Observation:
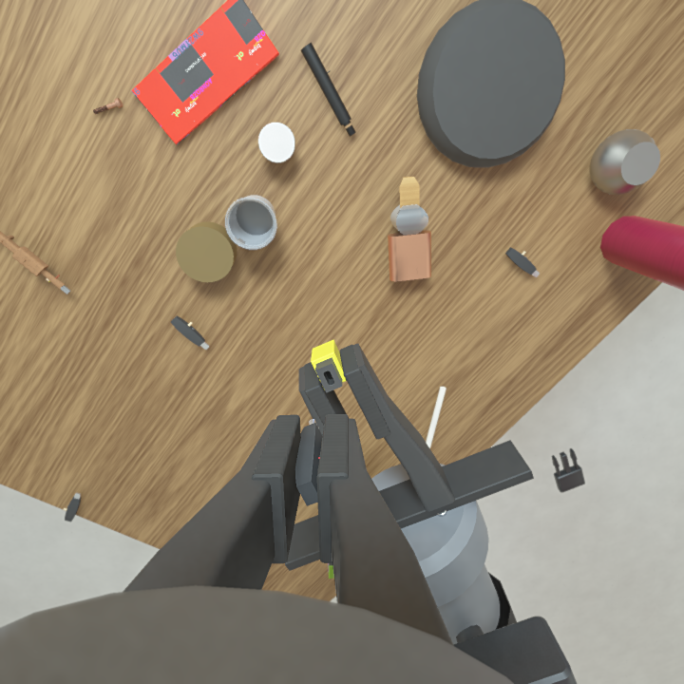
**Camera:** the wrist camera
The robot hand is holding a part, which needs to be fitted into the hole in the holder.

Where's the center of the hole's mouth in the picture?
(329, 378)

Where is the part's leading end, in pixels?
(314, 423)

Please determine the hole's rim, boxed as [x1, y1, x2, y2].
[323, 371, 334, 385]

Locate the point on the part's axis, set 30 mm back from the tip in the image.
(310, 479)

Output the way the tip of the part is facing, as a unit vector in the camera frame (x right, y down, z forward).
[-0.02, -0.31, 0.95]

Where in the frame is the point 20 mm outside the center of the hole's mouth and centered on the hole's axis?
(328, 401)

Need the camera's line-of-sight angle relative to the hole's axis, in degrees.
22°

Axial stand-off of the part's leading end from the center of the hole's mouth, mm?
23 mm

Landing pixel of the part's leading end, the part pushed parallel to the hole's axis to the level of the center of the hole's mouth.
(316, 394)

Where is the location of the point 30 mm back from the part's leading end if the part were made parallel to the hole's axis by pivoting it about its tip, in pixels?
(310, 478)

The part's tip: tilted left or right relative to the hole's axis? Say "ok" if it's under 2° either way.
ok

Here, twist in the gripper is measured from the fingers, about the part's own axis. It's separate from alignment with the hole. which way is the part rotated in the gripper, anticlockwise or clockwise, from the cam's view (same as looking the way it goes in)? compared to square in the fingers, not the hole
anticlockwise

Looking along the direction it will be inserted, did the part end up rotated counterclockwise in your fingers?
Yes

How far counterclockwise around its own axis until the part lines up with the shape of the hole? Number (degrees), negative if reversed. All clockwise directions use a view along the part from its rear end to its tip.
1

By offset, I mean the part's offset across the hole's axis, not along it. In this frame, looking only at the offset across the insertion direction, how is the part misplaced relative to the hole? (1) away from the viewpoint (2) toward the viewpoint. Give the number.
1

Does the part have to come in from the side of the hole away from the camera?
Yes

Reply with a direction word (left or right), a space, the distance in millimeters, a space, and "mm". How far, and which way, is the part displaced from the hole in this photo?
left 4 mm

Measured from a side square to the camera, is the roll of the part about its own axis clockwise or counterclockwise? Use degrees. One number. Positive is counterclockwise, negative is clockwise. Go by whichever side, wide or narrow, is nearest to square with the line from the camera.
28
